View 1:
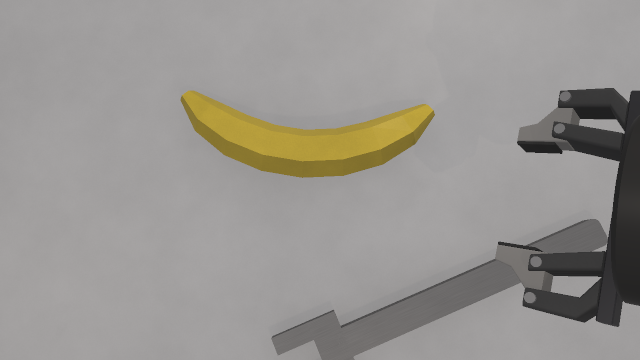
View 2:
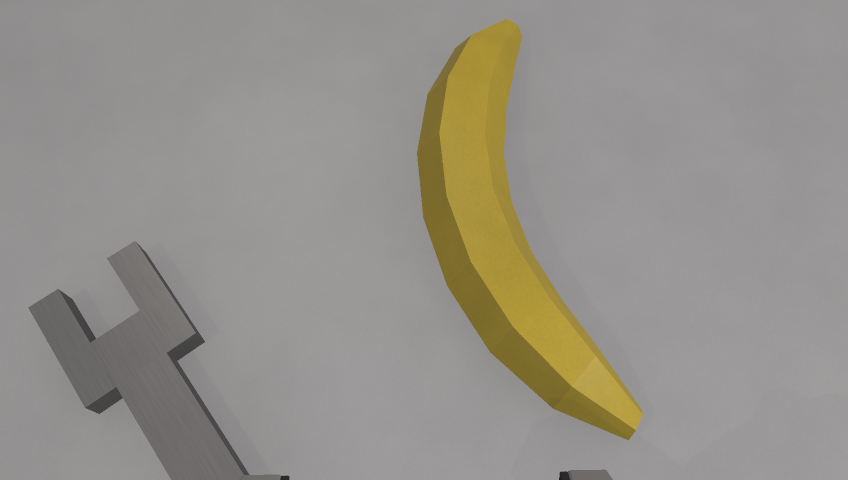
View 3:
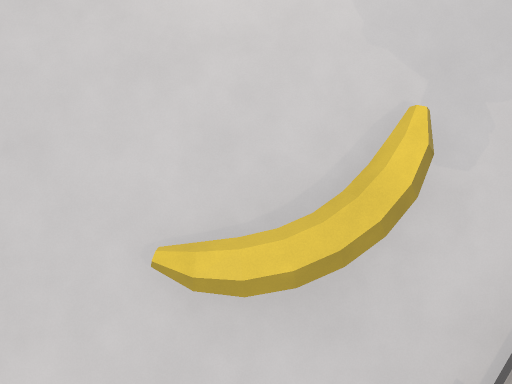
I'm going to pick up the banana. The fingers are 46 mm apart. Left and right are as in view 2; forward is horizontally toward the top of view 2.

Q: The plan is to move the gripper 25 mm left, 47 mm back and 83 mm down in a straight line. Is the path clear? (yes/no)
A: yes
